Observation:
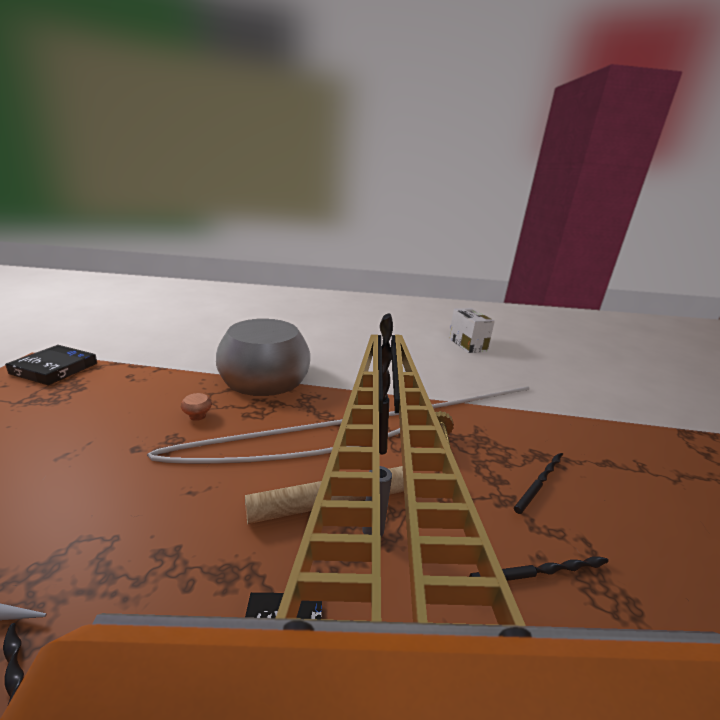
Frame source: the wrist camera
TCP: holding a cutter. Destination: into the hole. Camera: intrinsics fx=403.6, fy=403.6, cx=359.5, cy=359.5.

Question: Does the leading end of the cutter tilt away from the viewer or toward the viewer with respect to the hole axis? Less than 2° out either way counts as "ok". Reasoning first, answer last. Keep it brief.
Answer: Leading end at [381, 451]
50 mm back along its center line: [384, 369]
If it were straight, that would be at [393, 358]
The difference has a component of 9.8 px toward the viewer
At about 1.0 px/mm, that's 9.8 / 1.0 = 9.8 mm
Its top leans asin(9.8 / 50) = 11° that way, so its leading end points away from the viewer
=> Away

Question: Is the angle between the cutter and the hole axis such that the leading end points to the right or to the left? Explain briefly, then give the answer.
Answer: Leading end at [381, 451]
50 mm back along its center line: [384, 369]
If it were straight, that would be at [393, 358]
The difference has a component of 7.0 px to the left
At about 2.35 px/mm, that's 7.0 / 2.35 = 3.0 mm
Its top leans asin(3.0 / 50) = 3° that way, so its leading end points to the right
=> Right

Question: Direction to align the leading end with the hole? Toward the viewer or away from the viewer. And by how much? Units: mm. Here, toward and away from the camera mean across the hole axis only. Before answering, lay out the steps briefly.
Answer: Leading end at [381, 451], hole at [380, 473]
Gap along the axis ≈ 12.7 mm
Pushed straight in, it lands at [379, 471]
Its miss has a component of 1.4 px away from the viewer
Scale that way ≈ 1.34 px/mm
Offset = 1.4 / 1.34 = 1.0 mm
=> Toward, 1.0 mm

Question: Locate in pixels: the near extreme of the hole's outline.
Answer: [380, 477]
